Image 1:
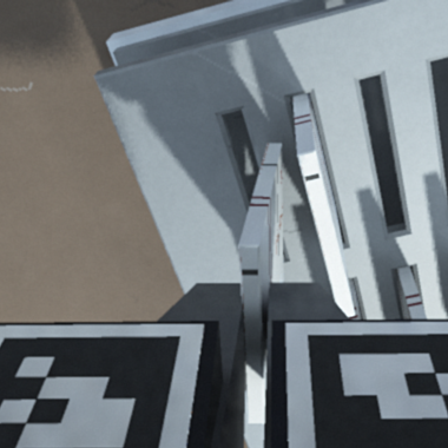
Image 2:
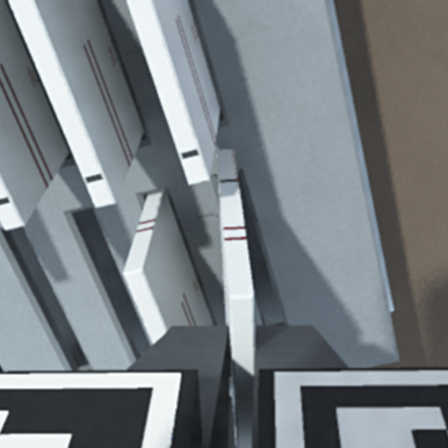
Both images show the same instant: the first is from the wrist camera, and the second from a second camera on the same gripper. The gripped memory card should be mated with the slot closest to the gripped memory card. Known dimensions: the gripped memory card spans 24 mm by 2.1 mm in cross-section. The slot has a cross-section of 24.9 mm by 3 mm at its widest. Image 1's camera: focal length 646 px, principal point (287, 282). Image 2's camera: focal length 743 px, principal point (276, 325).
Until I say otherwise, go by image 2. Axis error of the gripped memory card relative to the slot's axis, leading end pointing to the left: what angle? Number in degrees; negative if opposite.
5
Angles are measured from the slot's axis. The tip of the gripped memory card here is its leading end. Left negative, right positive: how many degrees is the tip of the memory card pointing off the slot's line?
-5°
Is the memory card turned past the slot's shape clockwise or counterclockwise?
clockwise
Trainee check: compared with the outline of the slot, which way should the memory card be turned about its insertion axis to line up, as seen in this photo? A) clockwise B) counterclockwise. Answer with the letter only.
B
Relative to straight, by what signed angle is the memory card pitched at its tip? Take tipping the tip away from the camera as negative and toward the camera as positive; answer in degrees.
+3°
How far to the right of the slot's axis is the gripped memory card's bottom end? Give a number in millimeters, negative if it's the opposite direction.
-3
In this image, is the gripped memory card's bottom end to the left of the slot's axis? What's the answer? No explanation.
yes
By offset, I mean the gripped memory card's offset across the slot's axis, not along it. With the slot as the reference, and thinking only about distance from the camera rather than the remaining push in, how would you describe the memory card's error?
Closer to the camera than the target
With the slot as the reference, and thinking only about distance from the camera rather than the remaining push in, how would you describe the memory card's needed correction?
Further from the camera
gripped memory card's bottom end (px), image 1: (276, 219)
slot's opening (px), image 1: (255, 192)
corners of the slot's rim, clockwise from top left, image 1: (221, 116), (241, 111), (285, 258), (267, 262)
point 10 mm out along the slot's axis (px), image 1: (253, 224)
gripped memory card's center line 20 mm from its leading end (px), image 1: (263, 286)
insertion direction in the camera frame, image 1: [-0.02, -0.55, 0.83]
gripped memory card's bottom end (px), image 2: (229, 235)
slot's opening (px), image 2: (253, 260)
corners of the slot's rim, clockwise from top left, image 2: (216, 178), (238, 173), (286, 332), (265, 336)
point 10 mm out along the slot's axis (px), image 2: (252, 299)
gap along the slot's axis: 1 mm
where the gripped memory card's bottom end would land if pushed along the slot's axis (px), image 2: (229, 233)
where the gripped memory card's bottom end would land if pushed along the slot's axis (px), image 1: (276, 216)
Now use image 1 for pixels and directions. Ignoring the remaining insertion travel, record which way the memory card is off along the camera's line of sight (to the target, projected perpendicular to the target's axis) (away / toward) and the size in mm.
Away, 4 mm
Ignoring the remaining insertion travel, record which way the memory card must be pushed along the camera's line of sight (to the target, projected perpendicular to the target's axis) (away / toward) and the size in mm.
Toward, 4 mm
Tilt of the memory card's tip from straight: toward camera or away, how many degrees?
Away, 3°
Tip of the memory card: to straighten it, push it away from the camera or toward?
Toward
